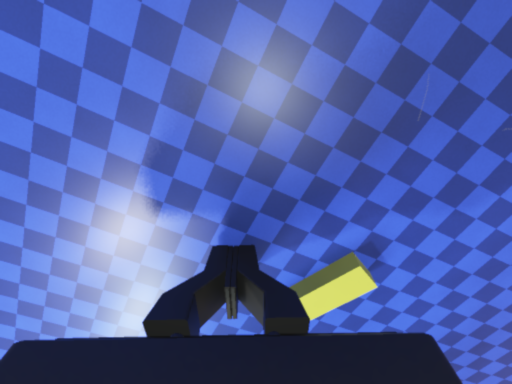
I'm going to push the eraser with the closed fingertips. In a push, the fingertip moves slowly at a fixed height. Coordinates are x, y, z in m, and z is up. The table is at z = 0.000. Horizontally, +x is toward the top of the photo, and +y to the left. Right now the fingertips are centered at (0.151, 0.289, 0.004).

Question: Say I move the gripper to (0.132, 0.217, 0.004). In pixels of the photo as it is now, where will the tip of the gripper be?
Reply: (359, 283)

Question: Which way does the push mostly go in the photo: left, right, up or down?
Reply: right

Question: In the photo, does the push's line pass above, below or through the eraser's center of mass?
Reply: Above it

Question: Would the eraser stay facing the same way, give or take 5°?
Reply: No

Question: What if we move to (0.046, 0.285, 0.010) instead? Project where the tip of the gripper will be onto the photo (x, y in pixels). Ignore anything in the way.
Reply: (245, 377)
